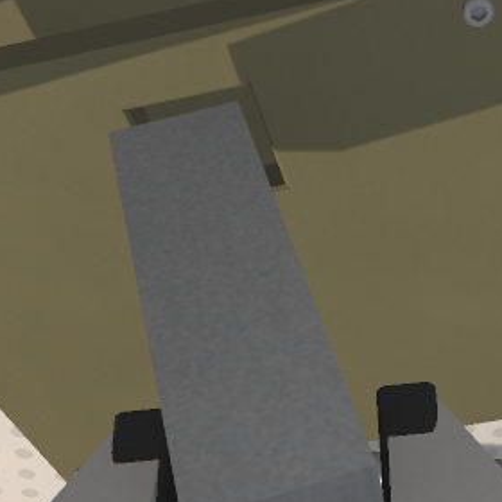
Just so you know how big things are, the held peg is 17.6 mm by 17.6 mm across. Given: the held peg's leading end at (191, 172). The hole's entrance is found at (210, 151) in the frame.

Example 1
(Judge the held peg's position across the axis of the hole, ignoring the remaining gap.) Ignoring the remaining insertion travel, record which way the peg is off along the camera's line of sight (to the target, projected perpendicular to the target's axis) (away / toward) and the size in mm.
Toward, 3 mm
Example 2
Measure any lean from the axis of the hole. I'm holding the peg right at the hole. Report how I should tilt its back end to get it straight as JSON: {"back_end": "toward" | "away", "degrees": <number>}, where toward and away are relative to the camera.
{"back_end": "away", "degrees": 9}
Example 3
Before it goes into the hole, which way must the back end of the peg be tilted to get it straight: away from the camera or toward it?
The back end must be tilted 9° away from the camera.
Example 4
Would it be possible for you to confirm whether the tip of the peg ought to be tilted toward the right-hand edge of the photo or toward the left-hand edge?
It ought to be tilted toward the right-hand edge.
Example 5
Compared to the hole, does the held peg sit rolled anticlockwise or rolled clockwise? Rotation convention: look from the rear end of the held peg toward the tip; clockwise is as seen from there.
clockwise
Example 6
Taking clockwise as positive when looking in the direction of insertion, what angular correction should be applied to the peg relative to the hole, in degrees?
-6°
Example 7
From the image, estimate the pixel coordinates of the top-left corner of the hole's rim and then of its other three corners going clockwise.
(127, 111), (247, 86), (285, 186), (176, 208)
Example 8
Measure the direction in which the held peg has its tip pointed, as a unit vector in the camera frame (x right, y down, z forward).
[-0.31, -0.71, 0.63]
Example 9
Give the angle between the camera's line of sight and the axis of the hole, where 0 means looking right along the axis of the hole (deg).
37°
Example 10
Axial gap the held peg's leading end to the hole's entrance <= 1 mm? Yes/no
no
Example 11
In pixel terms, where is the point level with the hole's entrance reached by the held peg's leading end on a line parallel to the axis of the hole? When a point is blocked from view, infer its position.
(197, 129)
